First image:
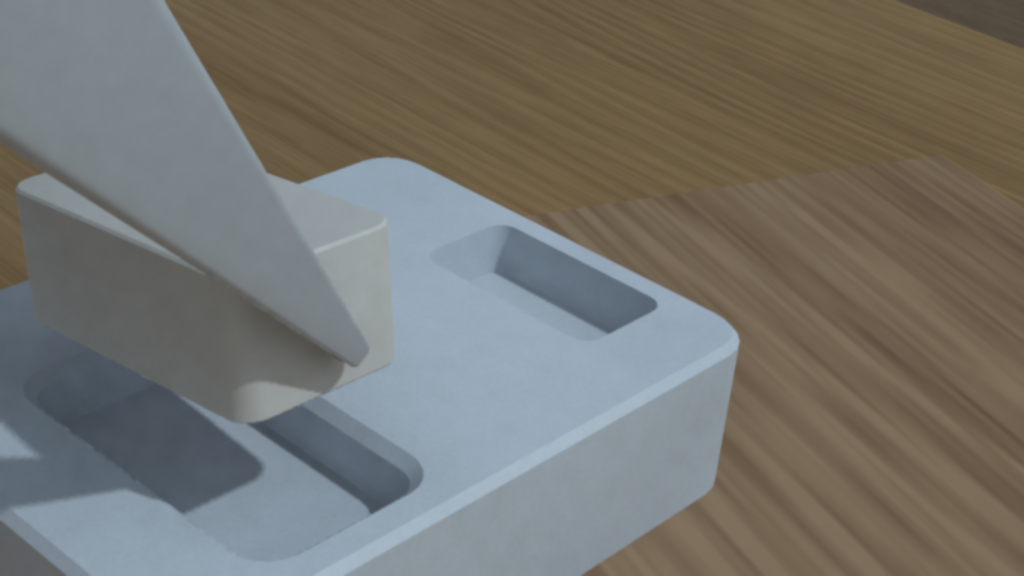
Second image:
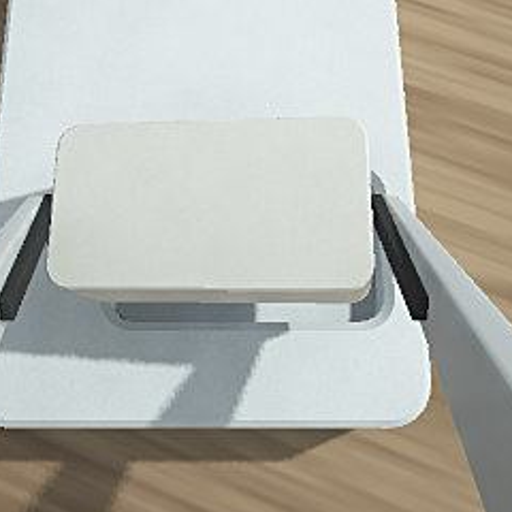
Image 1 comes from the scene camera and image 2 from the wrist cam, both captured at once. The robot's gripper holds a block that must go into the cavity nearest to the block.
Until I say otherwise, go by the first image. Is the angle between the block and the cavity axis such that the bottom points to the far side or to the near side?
Near side

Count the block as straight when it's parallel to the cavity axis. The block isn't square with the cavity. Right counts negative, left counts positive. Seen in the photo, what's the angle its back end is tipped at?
5°

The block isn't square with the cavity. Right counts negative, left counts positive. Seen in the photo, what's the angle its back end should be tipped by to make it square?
-5°

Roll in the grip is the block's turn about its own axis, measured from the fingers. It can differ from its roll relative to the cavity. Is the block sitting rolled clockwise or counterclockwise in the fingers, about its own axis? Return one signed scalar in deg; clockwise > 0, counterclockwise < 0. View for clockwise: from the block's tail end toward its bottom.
1

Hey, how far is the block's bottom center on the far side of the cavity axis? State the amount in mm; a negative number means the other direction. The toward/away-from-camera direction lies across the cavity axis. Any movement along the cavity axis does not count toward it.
5

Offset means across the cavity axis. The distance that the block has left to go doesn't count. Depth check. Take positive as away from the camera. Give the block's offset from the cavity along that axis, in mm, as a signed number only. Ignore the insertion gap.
+5

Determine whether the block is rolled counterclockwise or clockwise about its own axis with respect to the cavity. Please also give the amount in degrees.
Clockwise, 1°
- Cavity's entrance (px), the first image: (219, 428)
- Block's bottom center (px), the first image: (209, 336)
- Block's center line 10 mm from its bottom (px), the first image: (203, 278)
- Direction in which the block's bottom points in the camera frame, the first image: [0.02, 0.91, 0.40]
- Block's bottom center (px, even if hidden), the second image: (225, 225)
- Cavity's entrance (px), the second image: (246, 244)
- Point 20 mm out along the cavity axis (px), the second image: (247, 227)
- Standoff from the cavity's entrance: 14 mm
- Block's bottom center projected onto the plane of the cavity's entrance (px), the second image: (225, 237)
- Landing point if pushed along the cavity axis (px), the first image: (209, 412)
